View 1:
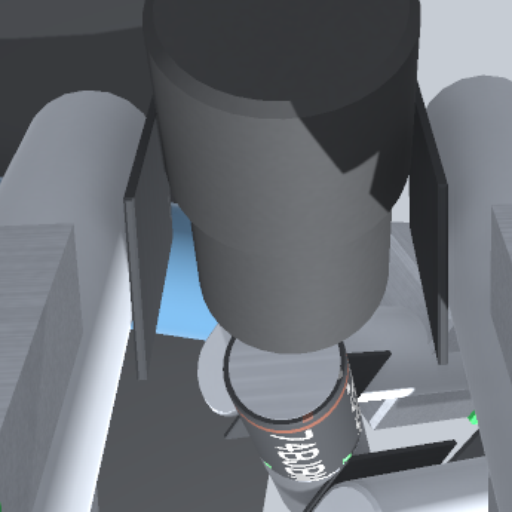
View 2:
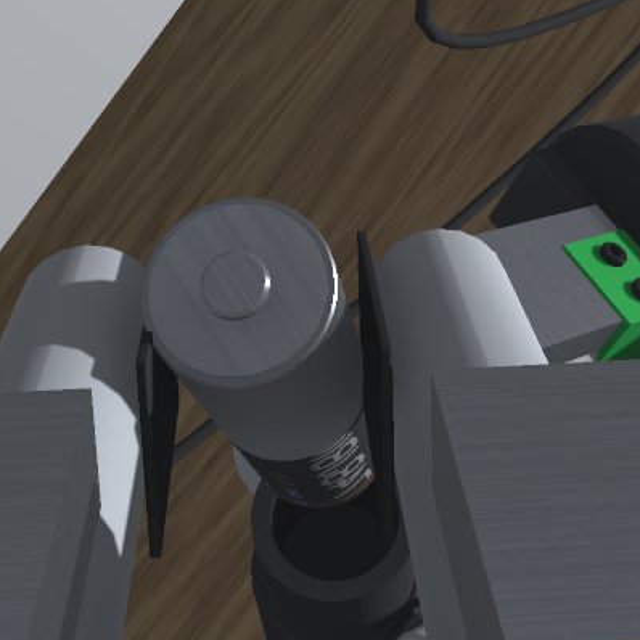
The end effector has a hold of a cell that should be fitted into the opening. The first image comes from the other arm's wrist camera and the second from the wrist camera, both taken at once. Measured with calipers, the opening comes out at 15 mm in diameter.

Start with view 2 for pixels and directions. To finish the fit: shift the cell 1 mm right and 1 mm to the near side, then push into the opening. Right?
Not yet. Tilt the cell's tail end 5° right and 9° to the far side, pivoting on its tip. Then make that move, and push it straight in.
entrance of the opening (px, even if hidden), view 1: (294, 266)
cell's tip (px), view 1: (284, 362)
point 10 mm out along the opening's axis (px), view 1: (296, 316)
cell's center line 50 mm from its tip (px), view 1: (325, 474)
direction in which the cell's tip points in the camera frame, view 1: [-0.07, -0.58, -0.82]
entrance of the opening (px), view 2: (334, 515)
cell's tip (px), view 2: (319, 439)
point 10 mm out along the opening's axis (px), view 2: (332, 485)
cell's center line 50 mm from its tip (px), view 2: (237, 288)
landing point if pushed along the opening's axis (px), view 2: (326, 505)
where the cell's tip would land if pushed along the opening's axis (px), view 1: (278, 266)
